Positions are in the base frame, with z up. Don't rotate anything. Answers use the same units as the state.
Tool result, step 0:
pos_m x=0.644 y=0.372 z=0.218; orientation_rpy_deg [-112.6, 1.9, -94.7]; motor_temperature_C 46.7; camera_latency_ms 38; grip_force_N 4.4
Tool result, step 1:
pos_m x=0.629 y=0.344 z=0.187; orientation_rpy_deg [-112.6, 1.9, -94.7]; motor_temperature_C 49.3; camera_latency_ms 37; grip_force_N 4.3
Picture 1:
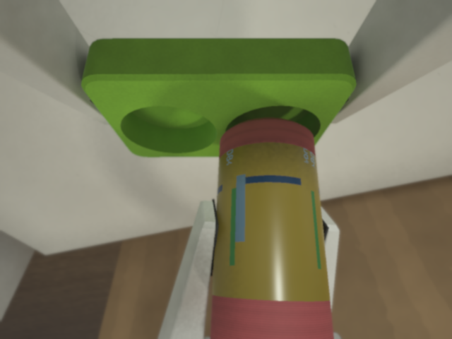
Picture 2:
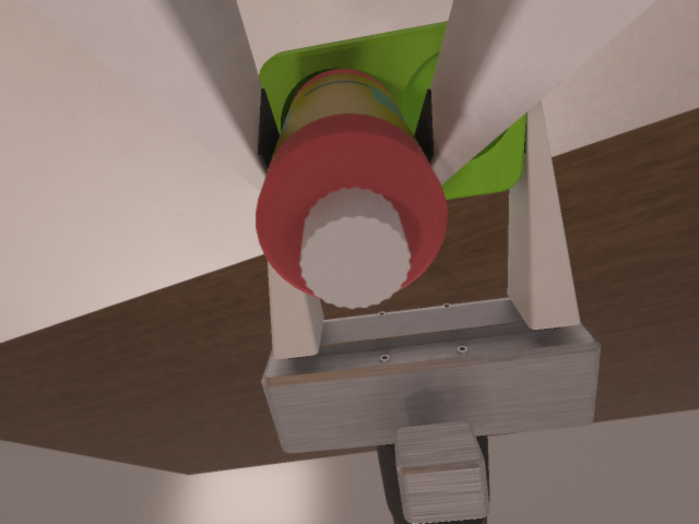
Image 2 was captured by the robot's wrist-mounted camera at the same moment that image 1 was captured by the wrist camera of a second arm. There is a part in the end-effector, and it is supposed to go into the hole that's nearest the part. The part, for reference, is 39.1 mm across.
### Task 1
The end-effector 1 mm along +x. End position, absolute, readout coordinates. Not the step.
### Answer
x=0.630 y=0.344 z=0.187
